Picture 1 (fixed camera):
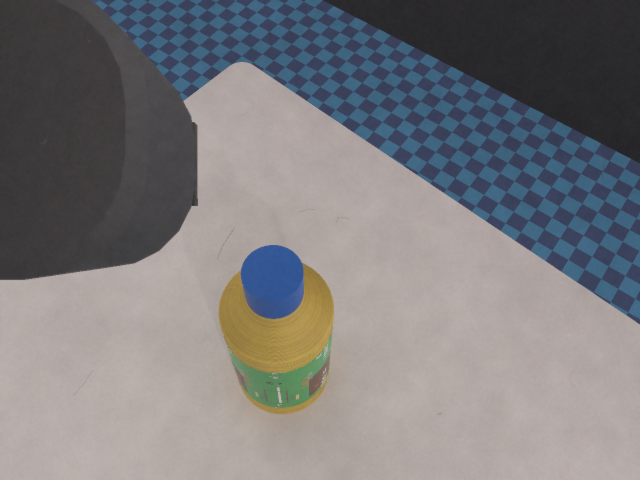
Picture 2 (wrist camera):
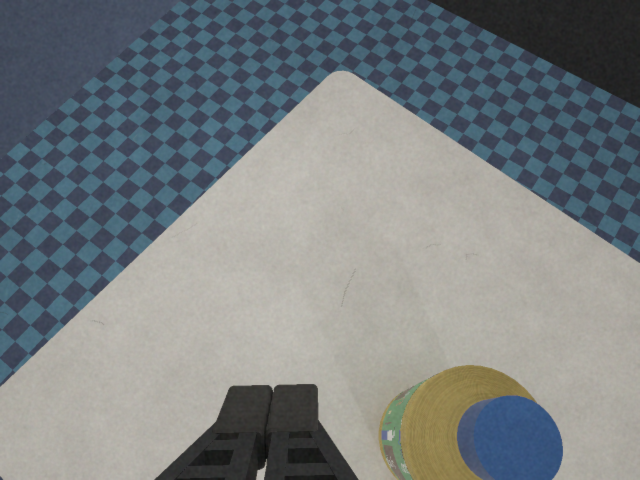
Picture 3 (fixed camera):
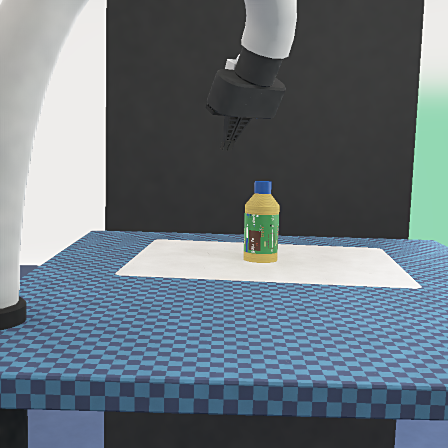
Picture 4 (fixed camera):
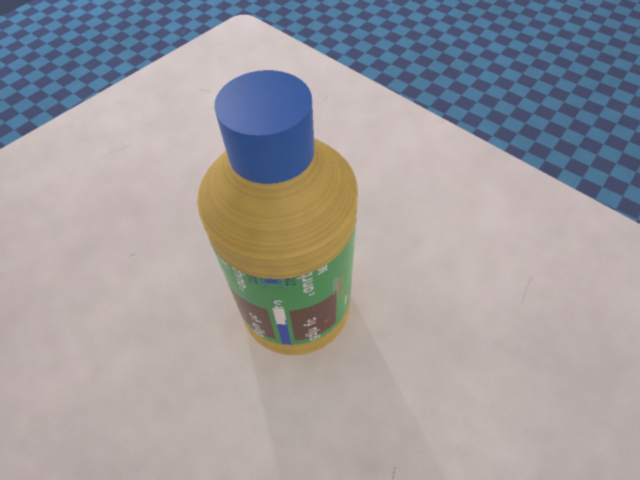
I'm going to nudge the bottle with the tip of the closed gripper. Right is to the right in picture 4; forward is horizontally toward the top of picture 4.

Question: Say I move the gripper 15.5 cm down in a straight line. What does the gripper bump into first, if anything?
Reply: The bottle
